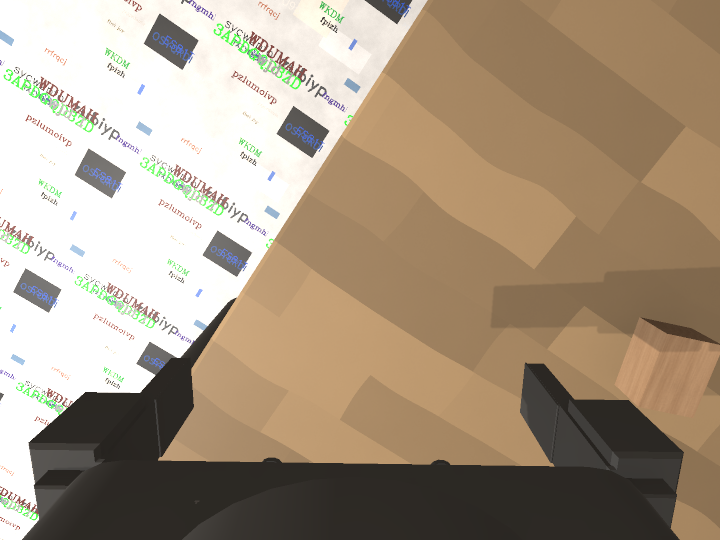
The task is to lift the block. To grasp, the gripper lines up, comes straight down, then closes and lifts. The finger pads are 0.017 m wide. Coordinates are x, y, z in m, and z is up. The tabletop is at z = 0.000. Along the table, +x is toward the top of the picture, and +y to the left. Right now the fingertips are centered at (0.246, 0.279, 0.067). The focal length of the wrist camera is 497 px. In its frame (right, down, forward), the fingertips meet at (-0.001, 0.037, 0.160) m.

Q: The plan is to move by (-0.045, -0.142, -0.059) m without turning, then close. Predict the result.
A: A finger catches its edge, and pushes it aside.

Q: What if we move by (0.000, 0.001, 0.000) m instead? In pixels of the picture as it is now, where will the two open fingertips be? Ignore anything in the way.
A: (189, 382) and (519, 387)

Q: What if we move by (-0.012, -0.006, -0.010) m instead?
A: (222, 400) and (528, 404)

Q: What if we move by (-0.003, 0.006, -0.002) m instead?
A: (174, 389) and (499, 394)

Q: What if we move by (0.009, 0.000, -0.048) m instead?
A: (229, 307) and (487, 311)

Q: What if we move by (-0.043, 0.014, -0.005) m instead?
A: (167, 487) and (468, 491)

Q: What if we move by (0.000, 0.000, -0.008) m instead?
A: (200, 371) and (514, 375)

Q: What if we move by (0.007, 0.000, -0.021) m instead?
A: (209, 337) and (505, 342)
